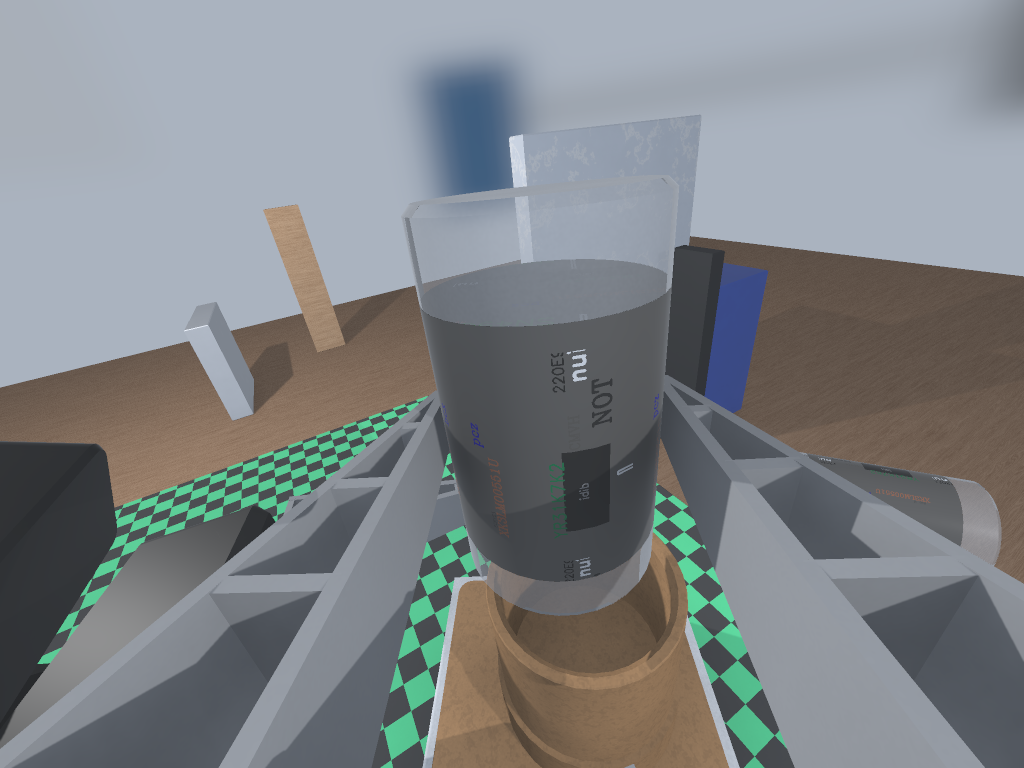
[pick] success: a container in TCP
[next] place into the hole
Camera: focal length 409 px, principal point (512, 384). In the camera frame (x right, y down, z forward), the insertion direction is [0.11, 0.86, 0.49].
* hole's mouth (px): (582, 577)
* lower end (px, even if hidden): (558, 535)
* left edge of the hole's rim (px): (499, 577)
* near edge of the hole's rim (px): (590, 669)
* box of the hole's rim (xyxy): [499, 513, 671, 668]
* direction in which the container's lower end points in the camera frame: [0.10, 0.89, 0.45]
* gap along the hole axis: 22 mm
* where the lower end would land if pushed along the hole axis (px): (562, 578)

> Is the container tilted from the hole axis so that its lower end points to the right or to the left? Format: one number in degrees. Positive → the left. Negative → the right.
+0.4

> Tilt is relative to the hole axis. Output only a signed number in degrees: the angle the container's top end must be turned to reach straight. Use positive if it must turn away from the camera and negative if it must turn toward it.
-2.6

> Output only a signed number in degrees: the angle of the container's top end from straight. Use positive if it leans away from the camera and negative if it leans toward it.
2.6
